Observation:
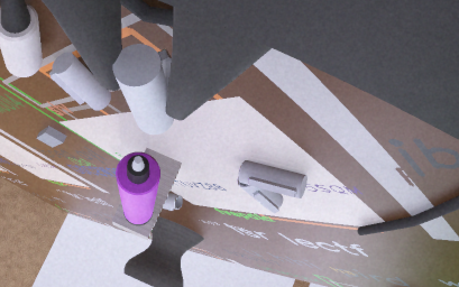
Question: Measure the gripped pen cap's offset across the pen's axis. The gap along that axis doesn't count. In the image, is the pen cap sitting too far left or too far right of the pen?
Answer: Right

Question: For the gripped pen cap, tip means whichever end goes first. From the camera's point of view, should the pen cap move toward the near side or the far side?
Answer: Toward the near side.

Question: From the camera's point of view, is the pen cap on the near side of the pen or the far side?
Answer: The far side.

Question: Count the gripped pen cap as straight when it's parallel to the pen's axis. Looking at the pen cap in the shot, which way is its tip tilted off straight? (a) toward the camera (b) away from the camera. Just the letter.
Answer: a

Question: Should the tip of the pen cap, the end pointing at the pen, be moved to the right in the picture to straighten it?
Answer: No

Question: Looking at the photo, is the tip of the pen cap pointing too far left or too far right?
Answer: It's pointing too far right.

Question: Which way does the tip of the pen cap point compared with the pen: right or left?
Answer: Right
